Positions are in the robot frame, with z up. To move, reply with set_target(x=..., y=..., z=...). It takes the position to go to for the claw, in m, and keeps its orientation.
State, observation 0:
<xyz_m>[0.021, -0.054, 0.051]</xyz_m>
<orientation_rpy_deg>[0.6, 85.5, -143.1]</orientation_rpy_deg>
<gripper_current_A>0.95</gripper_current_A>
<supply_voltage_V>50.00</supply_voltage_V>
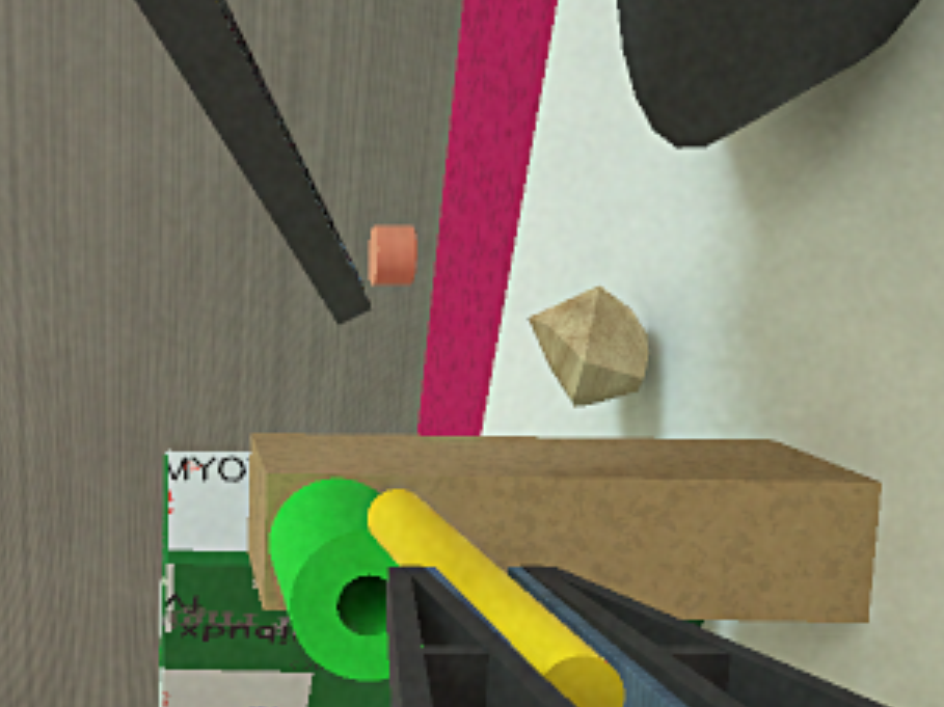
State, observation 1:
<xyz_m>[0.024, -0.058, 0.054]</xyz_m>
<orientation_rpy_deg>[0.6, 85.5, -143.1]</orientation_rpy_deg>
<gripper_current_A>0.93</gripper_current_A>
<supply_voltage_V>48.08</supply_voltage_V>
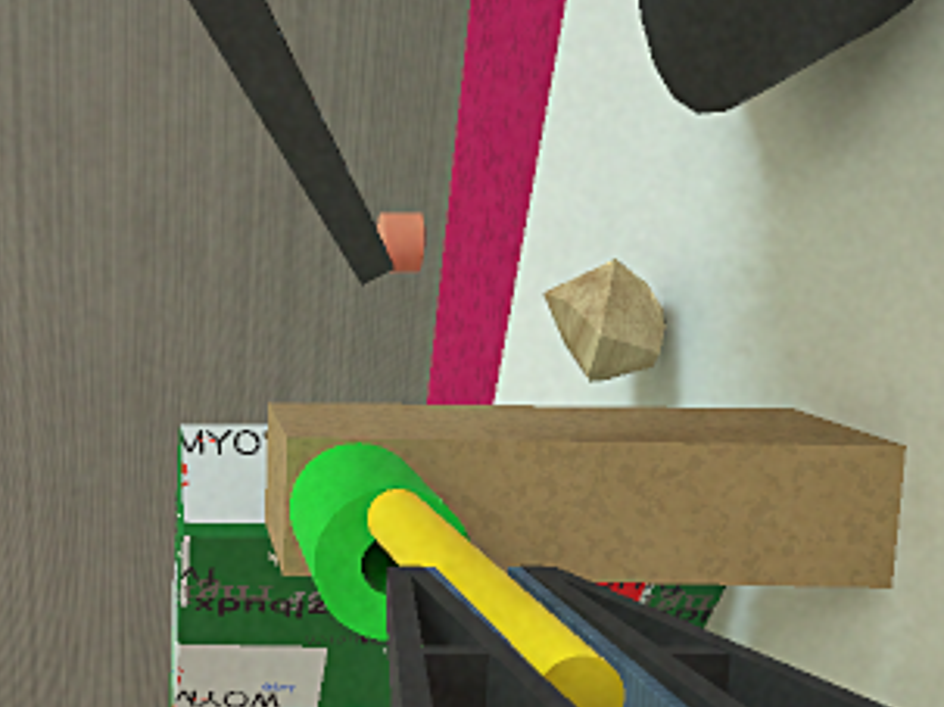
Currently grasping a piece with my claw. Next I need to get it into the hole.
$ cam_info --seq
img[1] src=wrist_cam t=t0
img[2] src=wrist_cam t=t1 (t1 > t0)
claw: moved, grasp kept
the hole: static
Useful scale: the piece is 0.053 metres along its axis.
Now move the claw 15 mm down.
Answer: set_target(x=0.024, y=-0.058, z=0.039)
